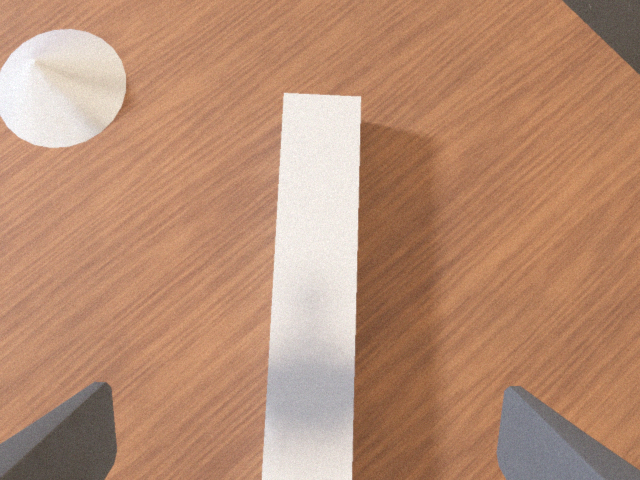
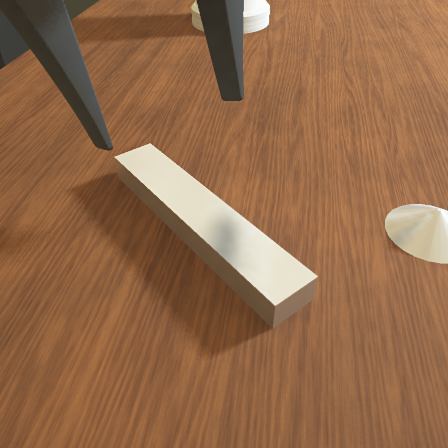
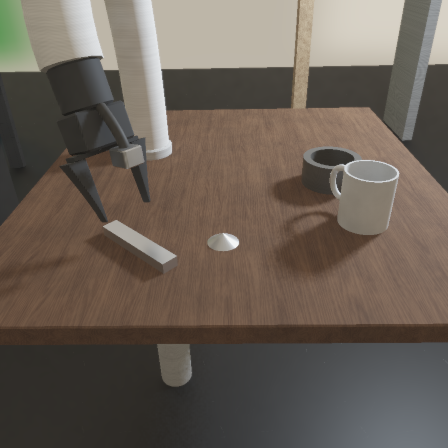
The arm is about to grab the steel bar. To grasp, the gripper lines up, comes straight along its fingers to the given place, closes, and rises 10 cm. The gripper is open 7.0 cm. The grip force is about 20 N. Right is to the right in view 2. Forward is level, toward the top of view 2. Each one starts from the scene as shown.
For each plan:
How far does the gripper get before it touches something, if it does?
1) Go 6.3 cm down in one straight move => About 5.5 cm
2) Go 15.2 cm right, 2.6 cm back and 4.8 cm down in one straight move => All the way
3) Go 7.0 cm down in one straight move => About 5.4 cm
